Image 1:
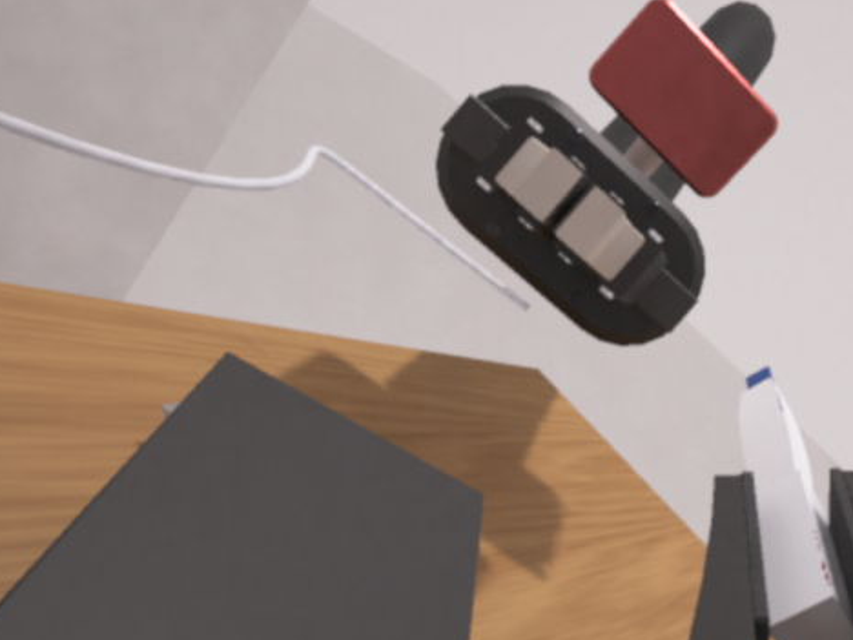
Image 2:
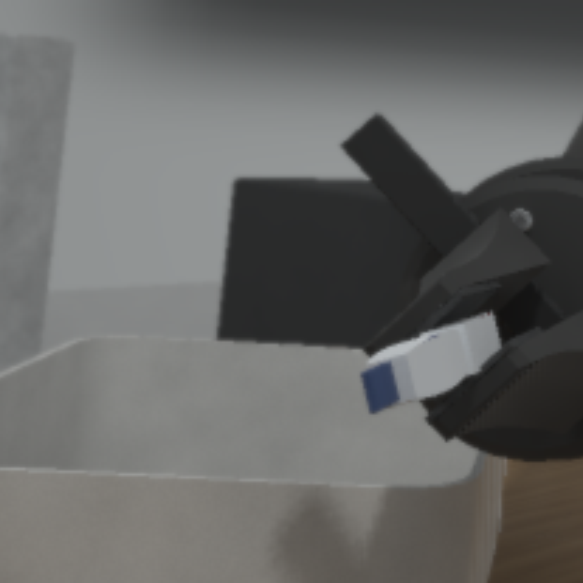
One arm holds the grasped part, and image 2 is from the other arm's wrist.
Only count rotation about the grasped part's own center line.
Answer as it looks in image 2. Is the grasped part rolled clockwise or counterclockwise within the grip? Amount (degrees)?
clockwise, 28 deg
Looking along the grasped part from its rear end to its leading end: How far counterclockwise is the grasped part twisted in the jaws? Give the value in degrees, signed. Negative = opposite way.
28
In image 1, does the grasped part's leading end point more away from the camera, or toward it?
away
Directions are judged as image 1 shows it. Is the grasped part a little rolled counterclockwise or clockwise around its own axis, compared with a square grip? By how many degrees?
counterclockwise, 28 deg
